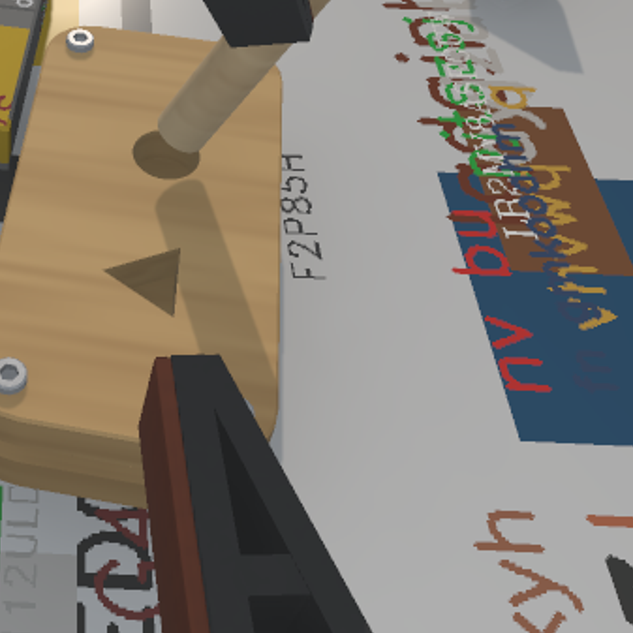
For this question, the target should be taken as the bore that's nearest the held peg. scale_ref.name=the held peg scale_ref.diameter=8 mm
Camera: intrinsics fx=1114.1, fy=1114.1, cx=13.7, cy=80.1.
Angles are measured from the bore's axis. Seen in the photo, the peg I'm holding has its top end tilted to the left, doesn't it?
No
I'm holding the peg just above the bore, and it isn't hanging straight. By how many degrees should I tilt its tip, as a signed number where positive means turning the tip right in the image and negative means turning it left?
21°
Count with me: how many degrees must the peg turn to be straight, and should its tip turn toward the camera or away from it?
3 degrees, toward the camera.
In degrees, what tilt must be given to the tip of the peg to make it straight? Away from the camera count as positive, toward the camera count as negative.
-3°
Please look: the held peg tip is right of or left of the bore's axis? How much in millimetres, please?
2 mm right
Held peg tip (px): (181, 130)
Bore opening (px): (166, 154)
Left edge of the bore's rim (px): (132, 148)
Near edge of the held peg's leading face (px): (177, 150)
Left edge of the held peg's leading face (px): (157, 120)
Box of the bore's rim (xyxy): [132, 130, 199, 179]
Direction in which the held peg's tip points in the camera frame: [-0.35, 0.59, 0.73]
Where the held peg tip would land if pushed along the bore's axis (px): (177, 155)
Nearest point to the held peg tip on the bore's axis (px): (170, 129)
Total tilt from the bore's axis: 21°
